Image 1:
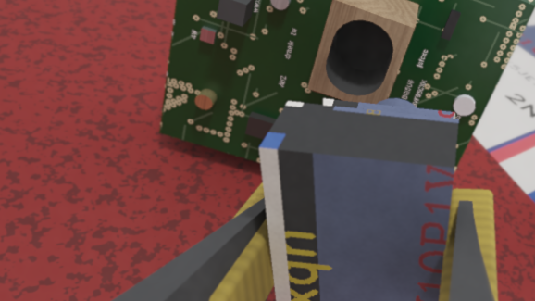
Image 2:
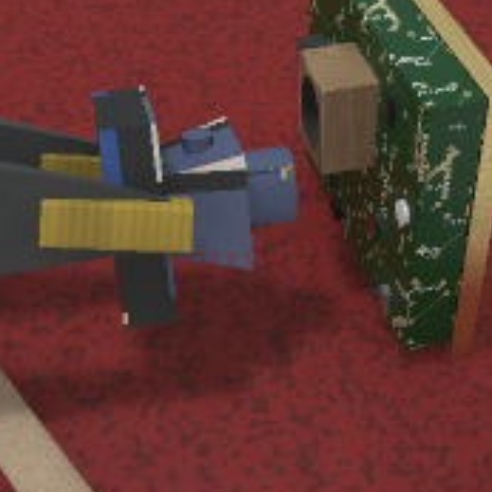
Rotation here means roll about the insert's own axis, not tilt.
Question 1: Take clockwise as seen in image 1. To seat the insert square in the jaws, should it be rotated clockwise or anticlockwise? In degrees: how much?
Anticlockwise, 5°
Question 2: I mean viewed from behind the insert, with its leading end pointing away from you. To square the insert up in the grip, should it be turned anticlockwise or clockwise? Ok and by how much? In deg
Anticlockwise, 5°
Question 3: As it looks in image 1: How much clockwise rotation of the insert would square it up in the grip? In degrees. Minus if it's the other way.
-5
